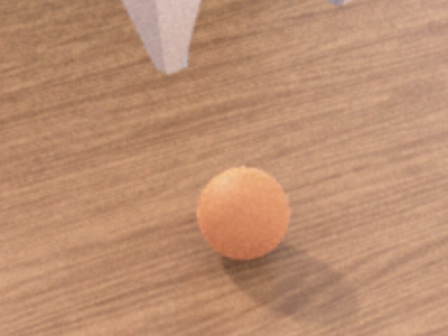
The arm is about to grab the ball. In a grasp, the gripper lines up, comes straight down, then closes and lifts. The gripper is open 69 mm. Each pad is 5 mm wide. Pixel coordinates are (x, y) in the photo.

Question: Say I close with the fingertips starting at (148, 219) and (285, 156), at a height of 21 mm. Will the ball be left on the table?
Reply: Yes
